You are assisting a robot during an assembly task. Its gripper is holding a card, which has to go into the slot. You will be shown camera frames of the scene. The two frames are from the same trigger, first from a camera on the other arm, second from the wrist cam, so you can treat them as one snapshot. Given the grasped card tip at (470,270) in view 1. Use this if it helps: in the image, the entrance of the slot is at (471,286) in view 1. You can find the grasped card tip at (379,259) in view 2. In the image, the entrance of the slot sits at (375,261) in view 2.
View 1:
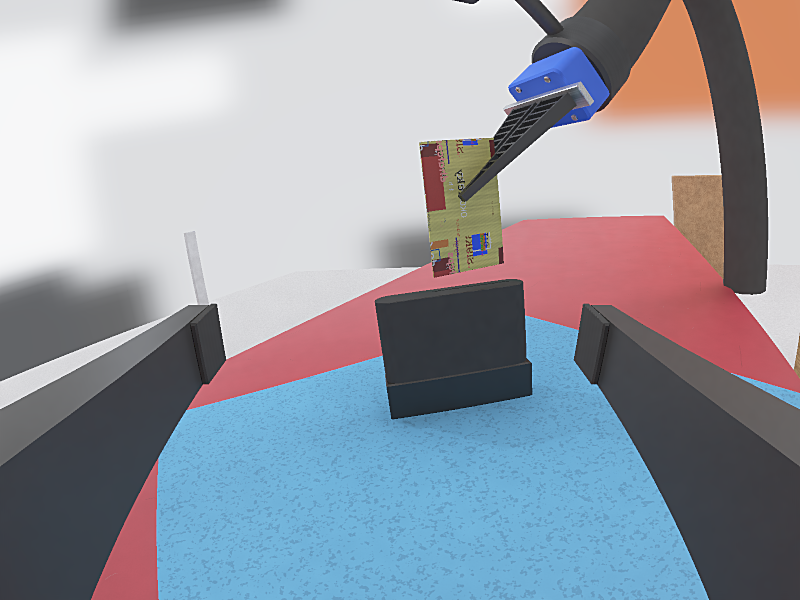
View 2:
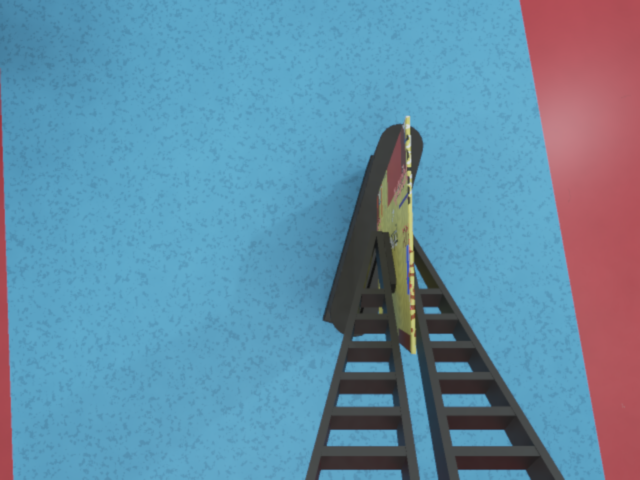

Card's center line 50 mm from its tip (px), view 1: (463,194)
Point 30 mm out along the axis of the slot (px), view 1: (467,241)
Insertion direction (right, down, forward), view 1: [0.13, 0.96, 0.24]
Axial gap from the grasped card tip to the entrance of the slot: 10.9 mm
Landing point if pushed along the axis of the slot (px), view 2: (375,261)
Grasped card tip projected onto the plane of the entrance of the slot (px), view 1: (471,286)
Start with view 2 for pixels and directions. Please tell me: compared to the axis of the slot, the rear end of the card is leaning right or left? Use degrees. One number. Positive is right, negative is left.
-3
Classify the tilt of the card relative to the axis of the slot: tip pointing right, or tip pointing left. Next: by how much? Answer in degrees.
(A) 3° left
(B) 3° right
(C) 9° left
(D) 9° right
B
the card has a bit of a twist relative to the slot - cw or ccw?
ccw
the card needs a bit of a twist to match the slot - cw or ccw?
cw
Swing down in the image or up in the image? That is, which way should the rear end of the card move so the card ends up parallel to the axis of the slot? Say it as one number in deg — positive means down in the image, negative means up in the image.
0
